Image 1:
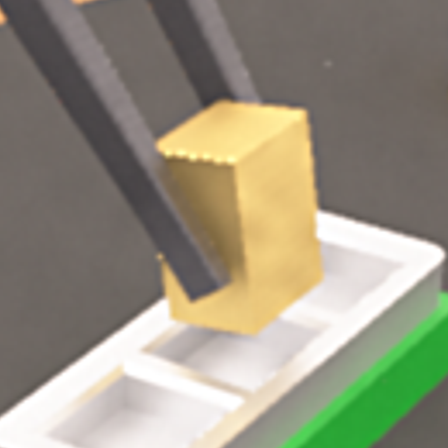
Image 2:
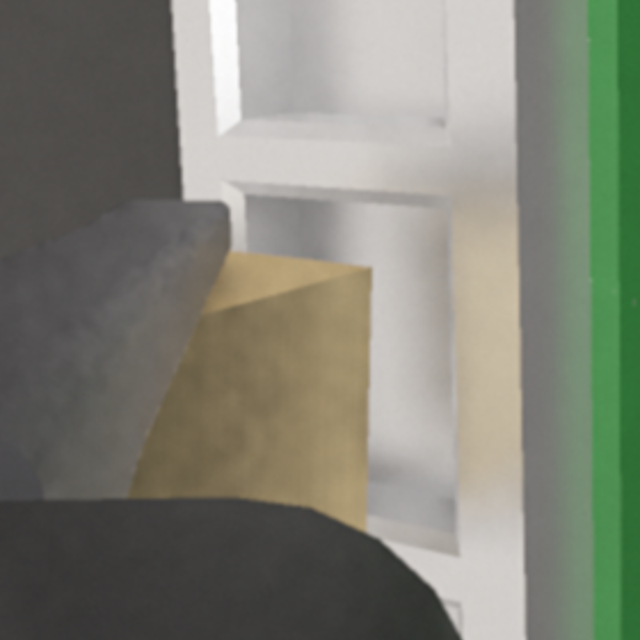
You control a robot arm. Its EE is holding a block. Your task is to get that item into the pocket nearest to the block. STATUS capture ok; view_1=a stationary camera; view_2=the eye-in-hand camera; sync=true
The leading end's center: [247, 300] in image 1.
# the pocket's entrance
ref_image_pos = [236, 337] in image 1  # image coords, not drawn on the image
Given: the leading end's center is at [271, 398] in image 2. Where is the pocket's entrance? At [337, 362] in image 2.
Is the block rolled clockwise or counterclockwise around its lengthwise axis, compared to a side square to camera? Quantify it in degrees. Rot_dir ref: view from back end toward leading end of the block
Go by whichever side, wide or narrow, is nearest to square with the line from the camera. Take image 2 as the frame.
26° clockwise
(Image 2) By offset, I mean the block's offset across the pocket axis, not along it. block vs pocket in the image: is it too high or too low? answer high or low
low
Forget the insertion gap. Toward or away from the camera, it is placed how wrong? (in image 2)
Too far away from the camera
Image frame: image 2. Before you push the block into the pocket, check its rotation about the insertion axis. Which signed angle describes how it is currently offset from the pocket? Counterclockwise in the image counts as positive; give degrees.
-2°
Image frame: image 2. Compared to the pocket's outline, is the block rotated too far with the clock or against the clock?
with
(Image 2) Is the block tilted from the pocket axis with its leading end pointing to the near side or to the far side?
far side
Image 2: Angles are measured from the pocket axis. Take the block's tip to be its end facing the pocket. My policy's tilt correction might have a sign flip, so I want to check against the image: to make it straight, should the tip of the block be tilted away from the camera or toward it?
The tip should be tilted toward the camera.
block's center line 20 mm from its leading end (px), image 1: [239, 233]
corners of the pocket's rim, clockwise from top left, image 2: [233, 195], [437, 211], [447, 539], [249, 495]
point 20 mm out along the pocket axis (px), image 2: [228, 399]
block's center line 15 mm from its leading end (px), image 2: [200, 426]
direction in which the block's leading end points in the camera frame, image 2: [0.43, -0.14, 0.89]
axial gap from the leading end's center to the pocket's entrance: 11 mm
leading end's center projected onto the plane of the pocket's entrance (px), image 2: [328, 378]
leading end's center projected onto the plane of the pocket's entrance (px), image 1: [245, 336]
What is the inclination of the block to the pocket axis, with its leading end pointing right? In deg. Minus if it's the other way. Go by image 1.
9
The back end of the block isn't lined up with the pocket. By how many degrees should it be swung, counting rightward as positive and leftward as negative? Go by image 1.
+9°
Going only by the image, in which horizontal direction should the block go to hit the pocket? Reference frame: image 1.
Leftward
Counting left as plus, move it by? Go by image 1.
2 mm
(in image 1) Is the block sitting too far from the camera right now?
Yes
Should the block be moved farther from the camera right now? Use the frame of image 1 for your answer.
No
